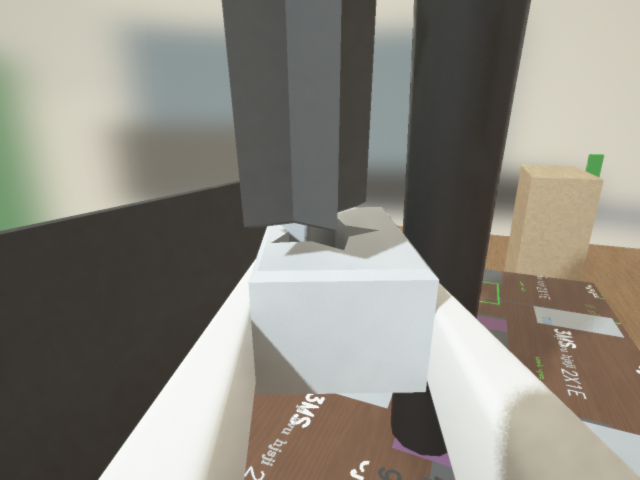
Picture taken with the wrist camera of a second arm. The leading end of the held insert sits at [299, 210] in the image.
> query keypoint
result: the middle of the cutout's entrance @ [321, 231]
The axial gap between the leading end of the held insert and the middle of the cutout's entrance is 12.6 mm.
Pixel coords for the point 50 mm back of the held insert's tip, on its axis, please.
[293, 12]

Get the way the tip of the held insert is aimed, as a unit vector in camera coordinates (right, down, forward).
[0.01, 0.90, 0.44]

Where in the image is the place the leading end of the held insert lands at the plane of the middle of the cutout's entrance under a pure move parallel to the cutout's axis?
[300, 250]

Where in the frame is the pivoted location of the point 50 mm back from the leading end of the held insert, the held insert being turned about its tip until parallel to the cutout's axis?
[295, 15]

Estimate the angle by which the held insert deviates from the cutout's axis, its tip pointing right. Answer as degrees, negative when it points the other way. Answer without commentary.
0.2

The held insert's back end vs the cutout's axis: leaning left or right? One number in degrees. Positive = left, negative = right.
0.2

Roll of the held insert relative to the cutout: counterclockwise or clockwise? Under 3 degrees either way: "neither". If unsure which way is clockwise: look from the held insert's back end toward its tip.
Counterclockwise

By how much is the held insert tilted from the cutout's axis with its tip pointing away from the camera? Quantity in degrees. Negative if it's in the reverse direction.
5.4

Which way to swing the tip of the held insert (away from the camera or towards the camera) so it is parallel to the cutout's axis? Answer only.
Towards

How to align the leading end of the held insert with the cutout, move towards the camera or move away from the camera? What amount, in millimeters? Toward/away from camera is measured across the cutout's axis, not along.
Away, 19.3 mm

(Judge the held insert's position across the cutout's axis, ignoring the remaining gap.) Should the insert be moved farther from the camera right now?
Yes

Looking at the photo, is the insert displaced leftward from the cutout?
Yes

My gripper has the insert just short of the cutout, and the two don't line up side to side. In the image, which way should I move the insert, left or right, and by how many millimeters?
Right, 6.8 mm
